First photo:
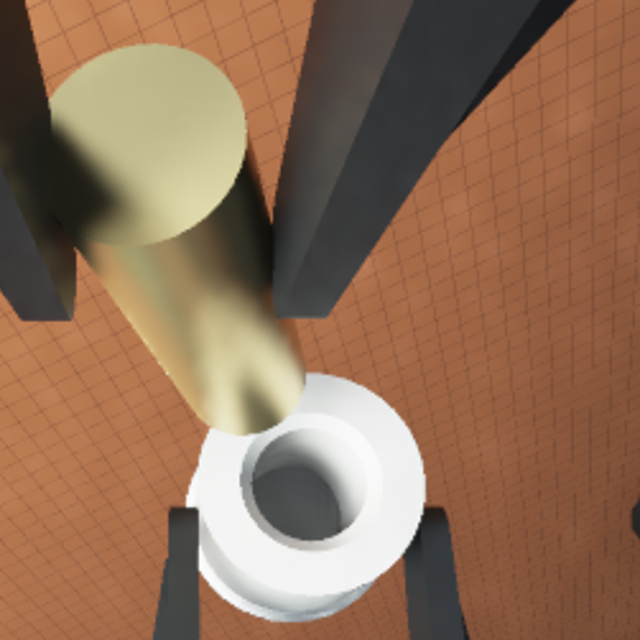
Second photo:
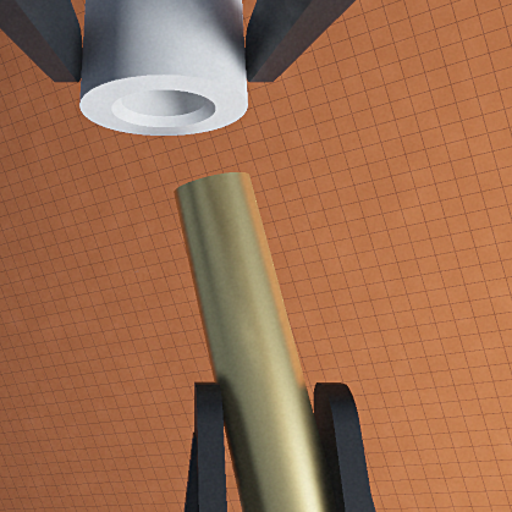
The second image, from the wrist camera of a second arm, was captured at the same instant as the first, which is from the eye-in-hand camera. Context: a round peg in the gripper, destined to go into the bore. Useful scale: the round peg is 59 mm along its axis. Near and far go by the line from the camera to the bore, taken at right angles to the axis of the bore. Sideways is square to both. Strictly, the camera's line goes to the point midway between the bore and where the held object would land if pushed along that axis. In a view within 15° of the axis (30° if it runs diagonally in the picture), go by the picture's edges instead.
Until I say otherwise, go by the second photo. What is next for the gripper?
Tilt the round peg's rear end 12° left, pivoting on its tip. Shift the round peg 9 mm left and 12 mm to the near side. Then guide it straight in.
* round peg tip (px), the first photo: (244,375)
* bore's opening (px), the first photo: (311,481)
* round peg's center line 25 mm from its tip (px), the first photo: (213,307)
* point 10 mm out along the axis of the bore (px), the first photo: (321,464)
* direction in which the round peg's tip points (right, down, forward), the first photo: [0.19, 0.20, 0.96]
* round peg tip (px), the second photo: (211,184)
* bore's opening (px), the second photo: (163,110)
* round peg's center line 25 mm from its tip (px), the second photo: (241,307)
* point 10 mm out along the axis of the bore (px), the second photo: (163,160)
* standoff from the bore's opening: 12 mm
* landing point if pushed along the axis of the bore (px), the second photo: (209,129)
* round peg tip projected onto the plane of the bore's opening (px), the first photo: (238,403)
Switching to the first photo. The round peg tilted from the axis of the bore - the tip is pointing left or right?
right
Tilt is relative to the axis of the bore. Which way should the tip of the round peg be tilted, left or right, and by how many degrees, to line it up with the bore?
Left, 10 degrees
